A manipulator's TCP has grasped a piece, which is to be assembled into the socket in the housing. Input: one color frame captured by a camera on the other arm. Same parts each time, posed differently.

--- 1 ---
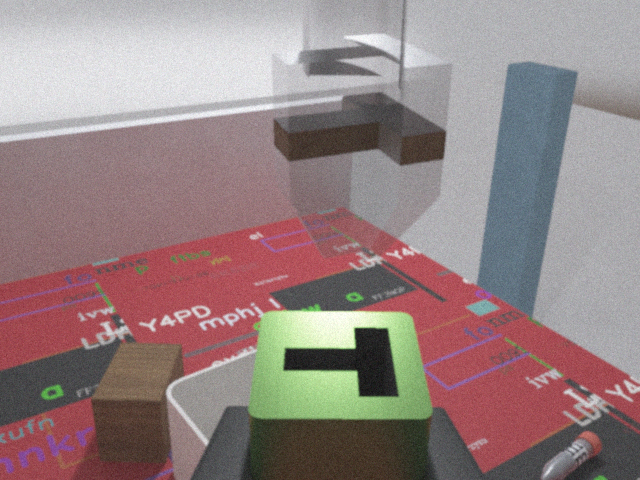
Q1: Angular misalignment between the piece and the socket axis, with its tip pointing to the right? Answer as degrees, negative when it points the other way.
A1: 1
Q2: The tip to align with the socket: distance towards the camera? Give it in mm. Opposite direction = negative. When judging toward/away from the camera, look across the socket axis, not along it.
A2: -5.2
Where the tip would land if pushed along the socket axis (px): [340, 381]
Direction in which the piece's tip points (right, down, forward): [0.00, 0.88, 0.47]

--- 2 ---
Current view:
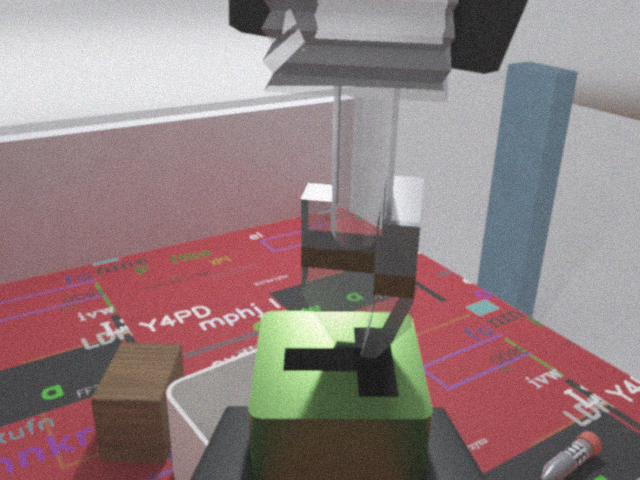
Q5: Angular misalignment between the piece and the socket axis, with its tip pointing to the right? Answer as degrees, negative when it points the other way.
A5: 0
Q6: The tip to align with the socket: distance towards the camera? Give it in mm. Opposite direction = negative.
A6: 3.9
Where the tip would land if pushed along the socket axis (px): [356, 344]
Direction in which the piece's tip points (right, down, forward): [-0.02, 0.89, 0.46]
